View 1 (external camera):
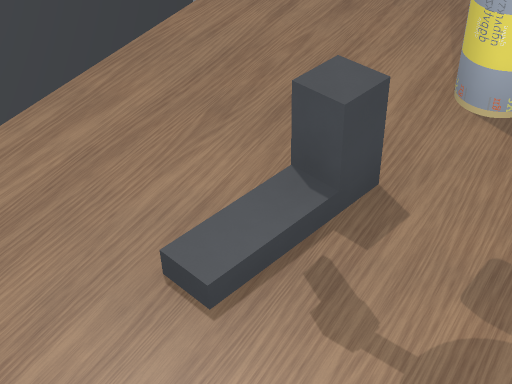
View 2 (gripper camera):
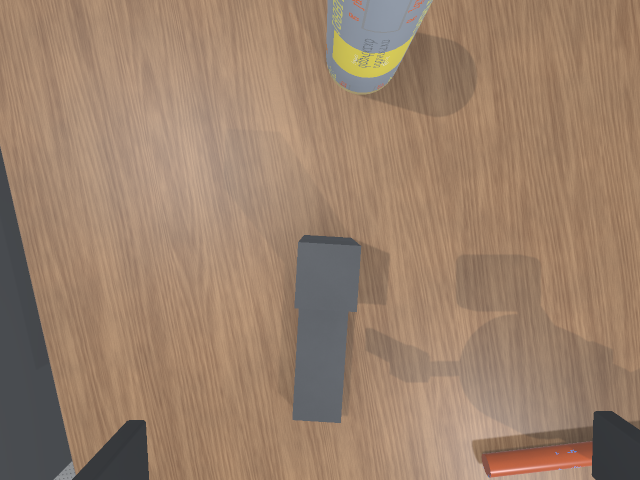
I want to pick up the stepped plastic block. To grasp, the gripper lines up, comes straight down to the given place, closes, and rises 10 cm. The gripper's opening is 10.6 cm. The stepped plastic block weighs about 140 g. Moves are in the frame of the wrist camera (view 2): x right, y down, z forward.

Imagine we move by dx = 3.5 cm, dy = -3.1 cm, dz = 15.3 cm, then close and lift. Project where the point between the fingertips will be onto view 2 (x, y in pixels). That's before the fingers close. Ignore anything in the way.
[392, 269]

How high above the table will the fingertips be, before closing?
4.5 cm

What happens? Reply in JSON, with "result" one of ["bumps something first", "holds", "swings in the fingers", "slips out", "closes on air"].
{"result": "bumps something first"}

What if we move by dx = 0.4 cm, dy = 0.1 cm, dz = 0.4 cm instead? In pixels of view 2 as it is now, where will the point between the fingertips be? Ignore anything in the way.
[384, 442]

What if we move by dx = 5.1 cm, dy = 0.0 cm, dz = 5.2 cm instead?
[487, 371]

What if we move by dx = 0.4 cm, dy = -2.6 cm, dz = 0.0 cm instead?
[384, 339]

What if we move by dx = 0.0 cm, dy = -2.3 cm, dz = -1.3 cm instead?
[376, 370]

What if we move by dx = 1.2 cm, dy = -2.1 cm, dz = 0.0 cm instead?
[417, 359]

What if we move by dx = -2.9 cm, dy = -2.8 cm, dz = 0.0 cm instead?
[249, 329]
